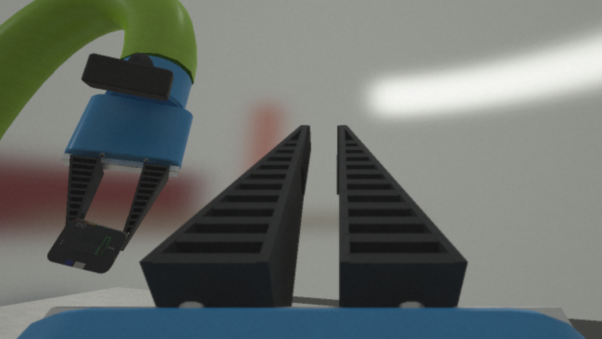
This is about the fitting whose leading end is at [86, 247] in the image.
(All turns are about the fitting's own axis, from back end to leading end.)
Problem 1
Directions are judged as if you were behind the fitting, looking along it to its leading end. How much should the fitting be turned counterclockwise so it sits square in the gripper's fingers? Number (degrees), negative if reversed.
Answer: -13.9

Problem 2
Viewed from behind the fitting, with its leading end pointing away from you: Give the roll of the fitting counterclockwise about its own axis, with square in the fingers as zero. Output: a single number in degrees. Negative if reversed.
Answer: 13.9

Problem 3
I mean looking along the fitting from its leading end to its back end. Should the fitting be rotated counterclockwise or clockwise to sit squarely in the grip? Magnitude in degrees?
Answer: counterclockwise, 13.9°

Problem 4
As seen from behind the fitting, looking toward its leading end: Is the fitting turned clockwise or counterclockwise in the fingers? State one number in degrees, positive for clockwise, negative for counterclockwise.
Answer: -13.9
